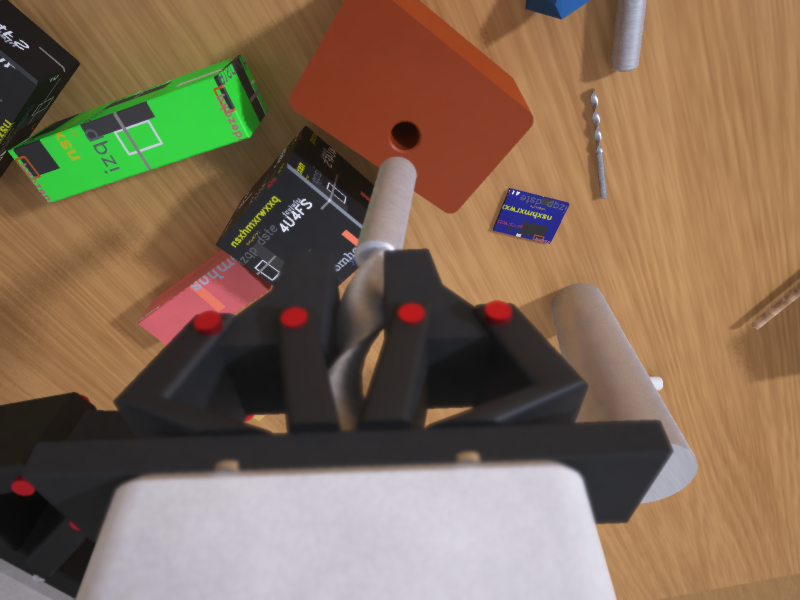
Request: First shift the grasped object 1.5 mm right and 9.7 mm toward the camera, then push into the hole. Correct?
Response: No. That move goes the wrong way. Tilt the grasped object's rear end 5.1 degrees right and 6.8 degrees toward the camera, pivoting on its leading end. Shift the grasped object 1.5 mm right and 9.7 mm away from the camera. Then push it straight in.
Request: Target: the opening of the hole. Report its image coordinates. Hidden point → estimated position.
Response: (404, 137)
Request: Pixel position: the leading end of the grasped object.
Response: (398, 171)
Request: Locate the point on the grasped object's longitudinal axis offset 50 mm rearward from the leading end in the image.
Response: (370, 287)
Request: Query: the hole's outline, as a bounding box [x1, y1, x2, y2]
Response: [390, 122, 419, 151]
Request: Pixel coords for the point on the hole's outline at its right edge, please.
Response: (419, 138)
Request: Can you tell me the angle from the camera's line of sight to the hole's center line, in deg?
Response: 20.2 degrees
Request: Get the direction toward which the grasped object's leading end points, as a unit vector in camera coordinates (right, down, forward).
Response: [0.12, -0.68, 0.72]
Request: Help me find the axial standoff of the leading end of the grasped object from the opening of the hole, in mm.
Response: 54.7 mm
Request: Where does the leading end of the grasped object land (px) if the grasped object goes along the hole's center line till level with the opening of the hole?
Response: (402, 111)
